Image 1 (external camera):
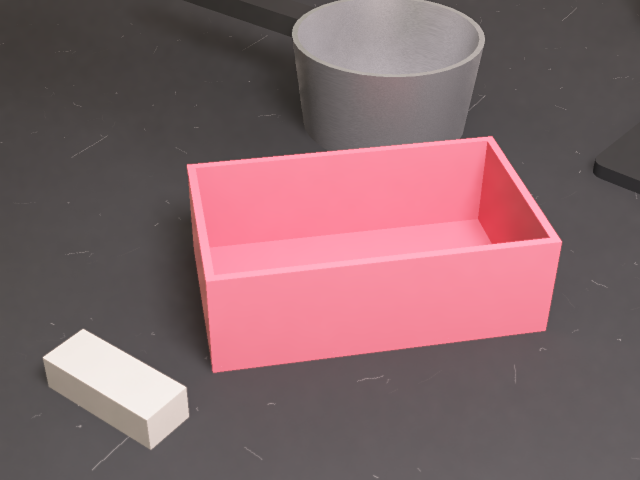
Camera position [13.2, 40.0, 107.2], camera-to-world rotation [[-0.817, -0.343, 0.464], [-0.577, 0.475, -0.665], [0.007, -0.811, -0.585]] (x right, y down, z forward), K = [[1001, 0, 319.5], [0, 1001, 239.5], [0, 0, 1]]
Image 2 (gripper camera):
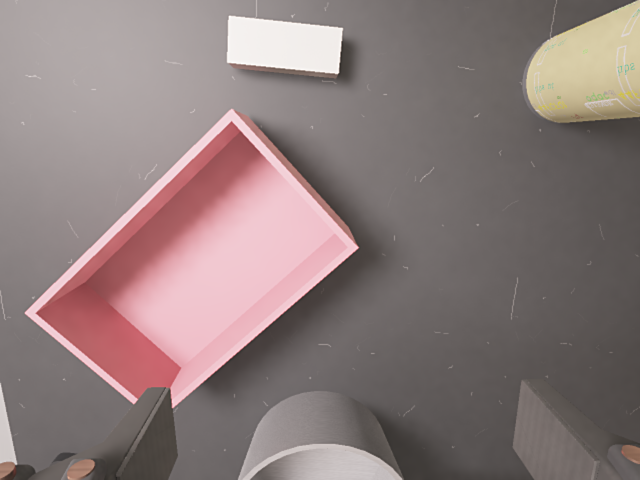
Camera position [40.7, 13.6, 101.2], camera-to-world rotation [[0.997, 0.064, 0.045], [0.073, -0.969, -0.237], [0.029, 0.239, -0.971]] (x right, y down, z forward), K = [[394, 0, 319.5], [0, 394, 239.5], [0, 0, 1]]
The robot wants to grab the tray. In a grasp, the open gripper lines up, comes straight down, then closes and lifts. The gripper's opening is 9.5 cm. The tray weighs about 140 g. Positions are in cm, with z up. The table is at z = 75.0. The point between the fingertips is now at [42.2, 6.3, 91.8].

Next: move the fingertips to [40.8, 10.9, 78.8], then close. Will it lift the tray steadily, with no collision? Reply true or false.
true

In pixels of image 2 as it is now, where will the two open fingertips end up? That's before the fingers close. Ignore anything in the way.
[222, 193] and [389, 191]

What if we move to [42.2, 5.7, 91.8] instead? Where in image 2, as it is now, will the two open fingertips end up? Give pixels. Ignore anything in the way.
[175, 441] and [512, 433]

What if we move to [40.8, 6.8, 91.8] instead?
[120, 402] and [469, 394]

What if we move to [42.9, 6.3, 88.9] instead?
[220, 364] and [490, 359]

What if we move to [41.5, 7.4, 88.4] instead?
[187, 326] and [453, 321]

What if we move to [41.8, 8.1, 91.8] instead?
[156, 362] and [513, 355]

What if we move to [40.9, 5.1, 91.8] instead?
[126, 457] and [462, 449]
